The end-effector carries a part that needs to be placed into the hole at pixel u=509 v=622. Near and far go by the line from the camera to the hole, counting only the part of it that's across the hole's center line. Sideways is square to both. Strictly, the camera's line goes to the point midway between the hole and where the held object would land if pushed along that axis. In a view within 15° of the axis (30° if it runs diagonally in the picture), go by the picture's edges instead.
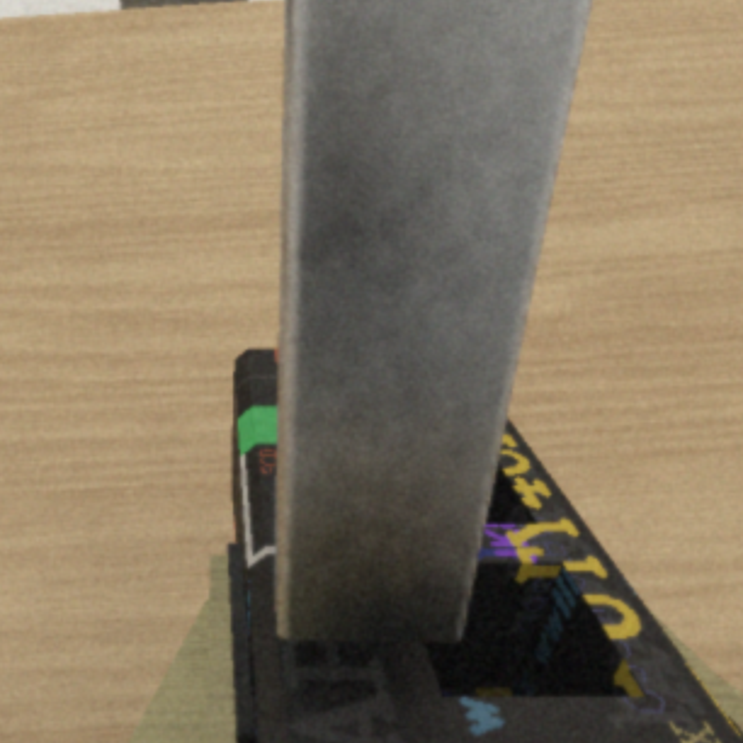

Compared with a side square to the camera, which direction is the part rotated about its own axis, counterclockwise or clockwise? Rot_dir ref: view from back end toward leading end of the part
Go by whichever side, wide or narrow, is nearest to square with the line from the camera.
Counterclockwise
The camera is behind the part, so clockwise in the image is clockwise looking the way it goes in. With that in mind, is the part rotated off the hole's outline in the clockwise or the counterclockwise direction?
It's rotated off in the clockwise direction.
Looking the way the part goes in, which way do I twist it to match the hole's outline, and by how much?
Counterclockwise, 4°
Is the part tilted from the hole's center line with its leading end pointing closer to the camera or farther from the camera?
Closer
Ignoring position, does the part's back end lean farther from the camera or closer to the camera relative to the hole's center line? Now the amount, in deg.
Farther, 5°
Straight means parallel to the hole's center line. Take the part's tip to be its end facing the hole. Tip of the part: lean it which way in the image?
Left
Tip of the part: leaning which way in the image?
Right
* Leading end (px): (358, 586)
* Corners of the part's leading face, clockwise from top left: (274, 540), (426, 541), (465, 643), (276, 639)
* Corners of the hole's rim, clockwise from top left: (397, 562), (562, 562), (648, 697), (442, 697)
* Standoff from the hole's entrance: 3.5 mm
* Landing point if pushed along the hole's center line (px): (353, 613)
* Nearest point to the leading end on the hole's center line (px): (519, 594)
